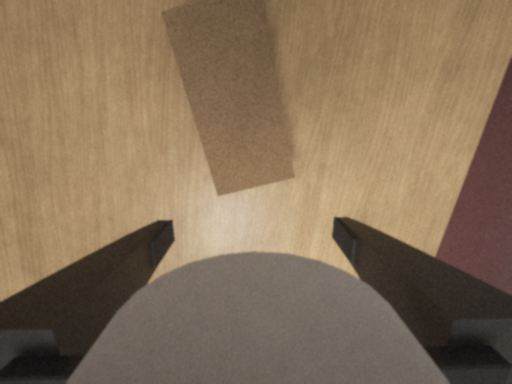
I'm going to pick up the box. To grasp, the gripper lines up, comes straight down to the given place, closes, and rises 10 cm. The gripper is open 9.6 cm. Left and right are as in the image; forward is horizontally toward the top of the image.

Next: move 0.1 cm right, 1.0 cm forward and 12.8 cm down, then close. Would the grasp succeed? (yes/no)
yes

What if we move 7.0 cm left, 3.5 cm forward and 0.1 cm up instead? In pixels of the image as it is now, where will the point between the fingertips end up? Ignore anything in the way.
(127, 172)

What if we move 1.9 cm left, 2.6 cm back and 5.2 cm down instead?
(231, 229)
